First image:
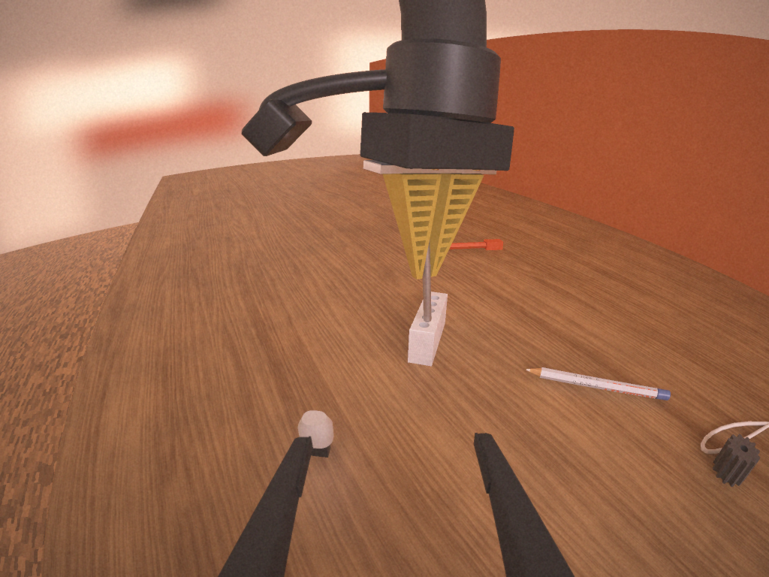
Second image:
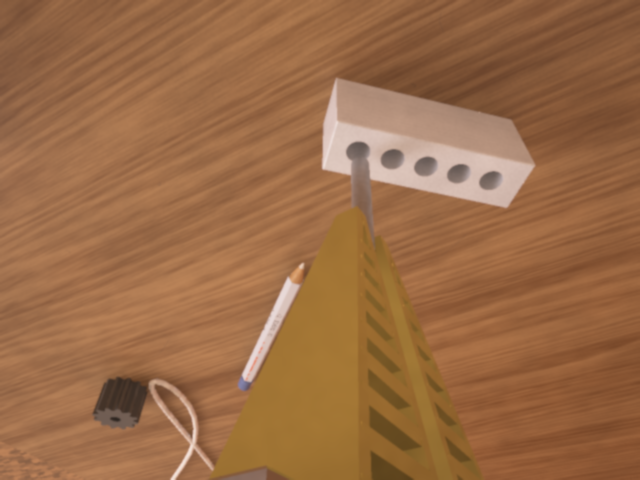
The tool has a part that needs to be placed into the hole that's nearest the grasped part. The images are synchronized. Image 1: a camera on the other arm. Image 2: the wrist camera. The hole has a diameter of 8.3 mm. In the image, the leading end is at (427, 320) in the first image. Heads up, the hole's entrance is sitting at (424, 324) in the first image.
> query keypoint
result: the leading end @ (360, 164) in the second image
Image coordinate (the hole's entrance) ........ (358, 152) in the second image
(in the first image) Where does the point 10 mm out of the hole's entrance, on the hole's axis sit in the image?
(424, 313)
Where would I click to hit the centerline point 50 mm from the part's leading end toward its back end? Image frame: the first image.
(426, 261)
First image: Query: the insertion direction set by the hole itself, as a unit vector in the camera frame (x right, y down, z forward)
[-0.01, 0.90, 0.43]
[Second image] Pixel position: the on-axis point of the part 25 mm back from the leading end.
(361, 206)
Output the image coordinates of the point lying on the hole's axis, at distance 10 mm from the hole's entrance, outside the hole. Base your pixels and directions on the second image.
(359, 169)
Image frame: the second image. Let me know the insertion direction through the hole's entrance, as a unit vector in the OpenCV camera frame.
[0.02, -0.69, 0.73]
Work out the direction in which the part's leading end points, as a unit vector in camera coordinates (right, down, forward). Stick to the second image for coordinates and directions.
[0.04, -0.63, 0.78]
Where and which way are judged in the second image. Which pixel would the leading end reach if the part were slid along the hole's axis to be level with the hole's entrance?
(359, 158)
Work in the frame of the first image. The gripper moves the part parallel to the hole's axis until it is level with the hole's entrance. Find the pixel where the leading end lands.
(427, 324)
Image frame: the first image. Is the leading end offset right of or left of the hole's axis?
right
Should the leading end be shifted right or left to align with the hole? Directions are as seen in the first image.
left
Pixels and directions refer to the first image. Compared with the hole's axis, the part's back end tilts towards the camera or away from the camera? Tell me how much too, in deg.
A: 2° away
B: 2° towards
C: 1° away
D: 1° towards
B
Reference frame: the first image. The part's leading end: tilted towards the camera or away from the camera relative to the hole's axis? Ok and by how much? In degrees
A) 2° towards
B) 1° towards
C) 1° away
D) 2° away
D
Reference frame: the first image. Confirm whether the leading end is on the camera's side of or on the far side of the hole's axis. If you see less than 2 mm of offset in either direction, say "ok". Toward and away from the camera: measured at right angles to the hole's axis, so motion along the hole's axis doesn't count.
ok
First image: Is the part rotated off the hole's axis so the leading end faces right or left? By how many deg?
right, 4°
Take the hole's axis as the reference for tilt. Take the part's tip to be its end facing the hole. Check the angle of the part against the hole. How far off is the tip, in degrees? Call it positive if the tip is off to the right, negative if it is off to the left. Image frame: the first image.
+4°
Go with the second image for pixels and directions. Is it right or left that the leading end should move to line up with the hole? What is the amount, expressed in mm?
left, 0.3 mm
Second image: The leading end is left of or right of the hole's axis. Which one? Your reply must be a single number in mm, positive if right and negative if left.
0.3
